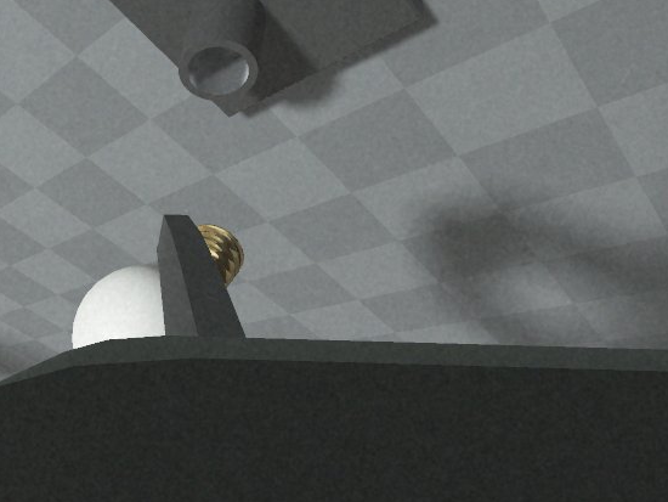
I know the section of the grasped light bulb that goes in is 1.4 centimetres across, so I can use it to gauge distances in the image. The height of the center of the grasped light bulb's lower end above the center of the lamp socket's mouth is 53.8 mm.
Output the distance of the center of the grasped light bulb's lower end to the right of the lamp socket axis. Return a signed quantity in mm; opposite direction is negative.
7.0

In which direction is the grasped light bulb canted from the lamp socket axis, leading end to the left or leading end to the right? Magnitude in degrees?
Right, 20°

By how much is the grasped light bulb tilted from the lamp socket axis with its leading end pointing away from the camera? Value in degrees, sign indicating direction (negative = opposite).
17
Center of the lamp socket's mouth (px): [217, 71]
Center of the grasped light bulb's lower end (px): [215, 249]
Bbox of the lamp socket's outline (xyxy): [187, 46, 248, 94]
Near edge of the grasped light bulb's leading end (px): [223, 227]
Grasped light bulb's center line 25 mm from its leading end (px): [159, 319]
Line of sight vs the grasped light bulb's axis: 43°
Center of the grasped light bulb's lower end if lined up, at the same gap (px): [183, 244]
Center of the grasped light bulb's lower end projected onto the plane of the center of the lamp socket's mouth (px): [245, 75]
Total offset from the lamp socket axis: 7.0 mm
